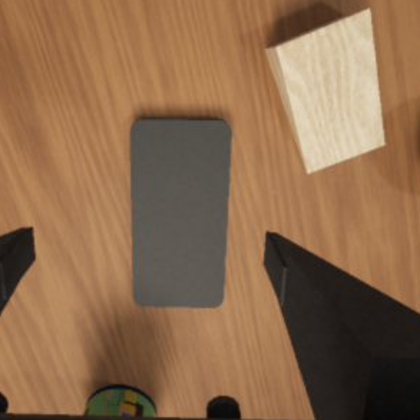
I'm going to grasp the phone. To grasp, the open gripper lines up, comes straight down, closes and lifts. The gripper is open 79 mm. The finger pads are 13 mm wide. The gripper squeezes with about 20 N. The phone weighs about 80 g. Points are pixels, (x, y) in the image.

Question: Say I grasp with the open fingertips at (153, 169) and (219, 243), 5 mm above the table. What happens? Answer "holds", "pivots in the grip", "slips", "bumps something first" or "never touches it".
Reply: bumps something first
